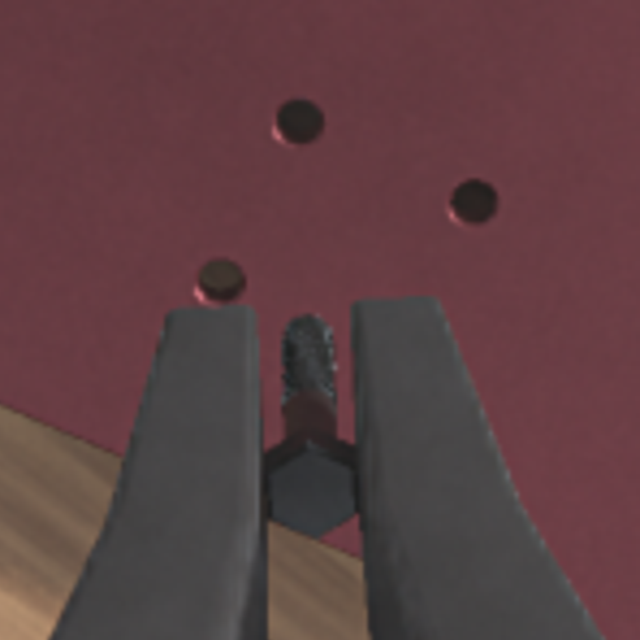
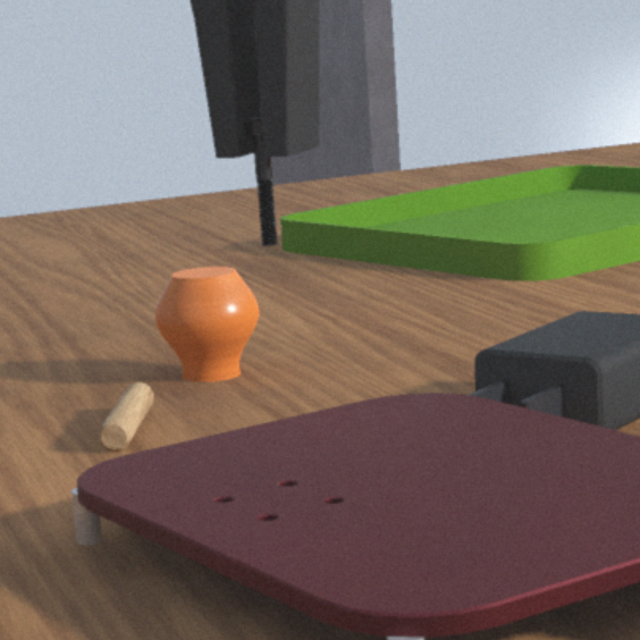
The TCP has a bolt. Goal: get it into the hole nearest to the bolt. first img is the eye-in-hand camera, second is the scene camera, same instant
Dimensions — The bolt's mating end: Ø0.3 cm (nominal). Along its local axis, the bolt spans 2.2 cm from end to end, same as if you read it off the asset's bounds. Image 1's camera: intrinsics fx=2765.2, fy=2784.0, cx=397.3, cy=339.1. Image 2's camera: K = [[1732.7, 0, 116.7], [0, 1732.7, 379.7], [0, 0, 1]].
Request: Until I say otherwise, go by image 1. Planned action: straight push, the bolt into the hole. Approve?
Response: Yes. It's lined up and straight, so guide it straight in.
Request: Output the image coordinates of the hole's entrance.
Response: [298, 123]
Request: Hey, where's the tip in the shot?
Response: [307, 337]
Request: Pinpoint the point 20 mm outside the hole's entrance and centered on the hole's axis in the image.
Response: [303, 211]
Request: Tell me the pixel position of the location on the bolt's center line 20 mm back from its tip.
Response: [311, 480]
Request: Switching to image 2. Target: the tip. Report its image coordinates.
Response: [269, 244]
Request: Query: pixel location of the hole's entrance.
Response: [287, 483]
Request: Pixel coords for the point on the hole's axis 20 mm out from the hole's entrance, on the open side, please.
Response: [279, 373]
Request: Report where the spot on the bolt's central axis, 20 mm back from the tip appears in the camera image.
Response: [260, 127]
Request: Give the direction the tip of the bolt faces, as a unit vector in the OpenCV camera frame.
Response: [0.10, 0.97, 0.22]
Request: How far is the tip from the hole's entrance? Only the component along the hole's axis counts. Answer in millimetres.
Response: 42.6 mm
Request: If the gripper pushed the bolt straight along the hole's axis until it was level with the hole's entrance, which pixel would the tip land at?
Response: [286, 483]
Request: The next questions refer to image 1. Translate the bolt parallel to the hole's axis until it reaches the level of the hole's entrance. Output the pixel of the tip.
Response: [296, 124]
